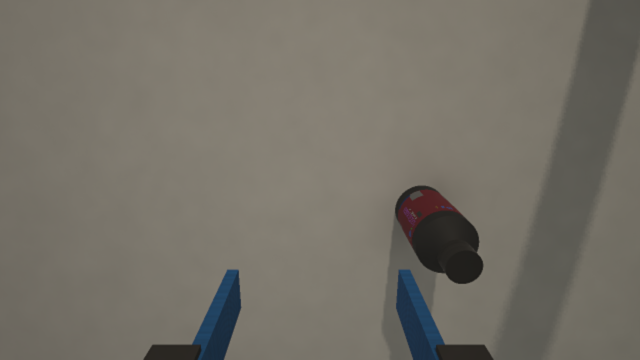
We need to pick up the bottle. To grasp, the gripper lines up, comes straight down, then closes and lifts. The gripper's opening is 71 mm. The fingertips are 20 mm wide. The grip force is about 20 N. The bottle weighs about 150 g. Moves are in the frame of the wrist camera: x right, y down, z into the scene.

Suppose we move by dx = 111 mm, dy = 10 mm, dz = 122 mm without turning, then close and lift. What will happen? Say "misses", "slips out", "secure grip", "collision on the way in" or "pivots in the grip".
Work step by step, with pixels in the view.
Open fingertips: (413, 254) and (502, 254)
Their height above the table: 99 mm
Way in: clear.
The fingers overlap it by 22 mm from their tips.
Width at the pads: 29 mm
Once gripped, the pads press on it about 20° from head-on.
Weight: about 150 g
Center of mass: (434, 228), 1 mm horizontally from the middle of where it's gripped
The pads can hold that.
Answer: secure grip
